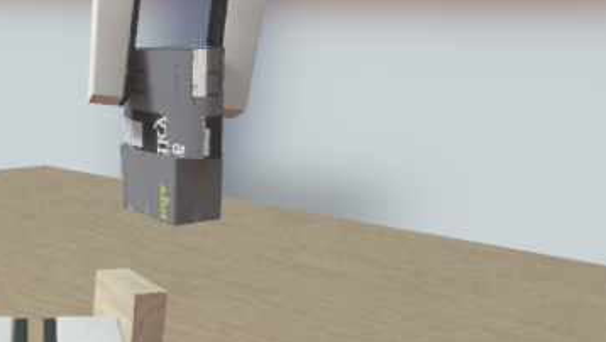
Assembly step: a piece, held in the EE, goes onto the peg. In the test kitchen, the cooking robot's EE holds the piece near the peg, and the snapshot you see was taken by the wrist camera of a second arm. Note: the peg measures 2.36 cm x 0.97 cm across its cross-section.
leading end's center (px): x=168, y=211
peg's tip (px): x=130, y=280
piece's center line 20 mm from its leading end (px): x=169, y=133
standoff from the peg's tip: 20.3 mm
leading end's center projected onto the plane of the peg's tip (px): x=161, y=286
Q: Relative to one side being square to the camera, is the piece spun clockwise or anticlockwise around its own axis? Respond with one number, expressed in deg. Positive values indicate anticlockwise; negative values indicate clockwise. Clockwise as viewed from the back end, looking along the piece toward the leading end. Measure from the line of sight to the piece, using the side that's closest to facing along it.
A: 32
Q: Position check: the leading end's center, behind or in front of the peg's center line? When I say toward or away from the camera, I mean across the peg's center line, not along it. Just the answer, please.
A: in front
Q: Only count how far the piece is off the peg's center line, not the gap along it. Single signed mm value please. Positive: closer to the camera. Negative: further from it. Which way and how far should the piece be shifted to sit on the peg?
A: -3.7
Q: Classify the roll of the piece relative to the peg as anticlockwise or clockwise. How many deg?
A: 2° anticlockwise
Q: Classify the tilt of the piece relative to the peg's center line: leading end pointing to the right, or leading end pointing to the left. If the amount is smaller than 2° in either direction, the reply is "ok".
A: right
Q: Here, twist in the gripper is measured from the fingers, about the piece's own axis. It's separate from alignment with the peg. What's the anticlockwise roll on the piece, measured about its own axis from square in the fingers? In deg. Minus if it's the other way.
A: 23
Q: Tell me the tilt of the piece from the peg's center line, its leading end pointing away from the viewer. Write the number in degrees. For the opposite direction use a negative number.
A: 3
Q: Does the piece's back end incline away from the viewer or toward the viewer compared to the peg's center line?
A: toward
